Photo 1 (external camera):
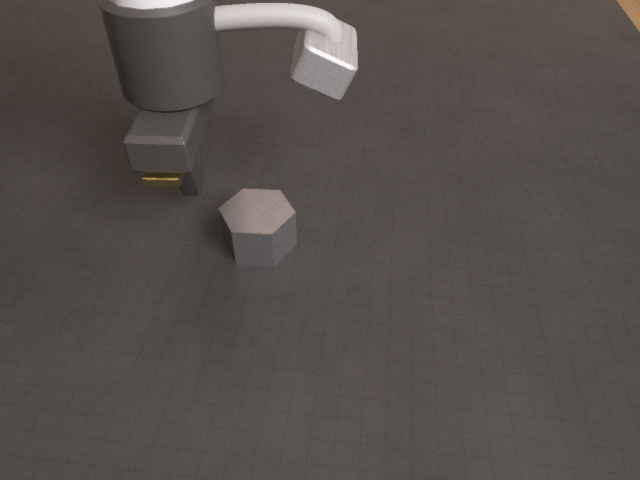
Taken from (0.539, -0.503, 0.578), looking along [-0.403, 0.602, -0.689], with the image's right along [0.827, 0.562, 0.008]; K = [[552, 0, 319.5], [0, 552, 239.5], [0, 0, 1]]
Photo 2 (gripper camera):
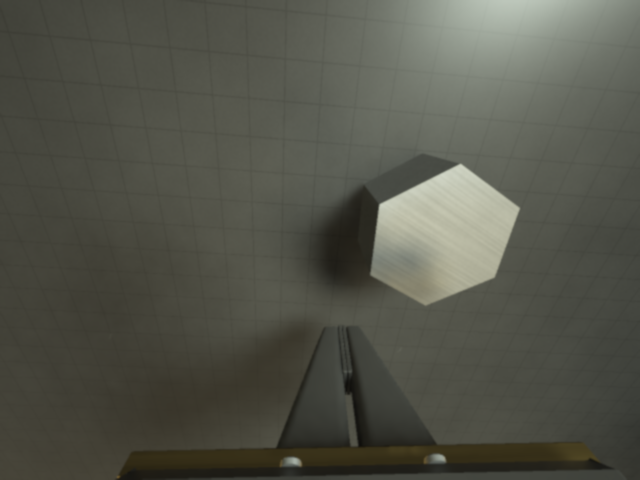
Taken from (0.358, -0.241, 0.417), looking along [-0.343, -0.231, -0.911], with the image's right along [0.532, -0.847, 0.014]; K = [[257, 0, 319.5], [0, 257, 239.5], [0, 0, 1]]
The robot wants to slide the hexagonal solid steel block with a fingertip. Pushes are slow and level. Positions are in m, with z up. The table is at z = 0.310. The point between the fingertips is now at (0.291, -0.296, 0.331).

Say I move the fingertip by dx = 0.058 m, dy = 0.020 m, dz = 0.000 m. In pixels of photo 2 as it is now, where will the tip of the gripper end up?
(388, 206)

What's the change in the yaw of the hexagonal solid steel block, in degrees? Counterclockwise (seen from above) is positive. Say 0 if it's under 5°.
-45

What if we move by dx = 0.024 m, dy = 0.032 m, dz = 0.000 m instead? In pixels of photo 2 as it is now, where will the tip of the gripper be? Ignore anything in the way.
(307, 263)

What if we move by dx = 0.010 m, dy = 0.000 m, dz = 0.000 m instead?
(354, 320)
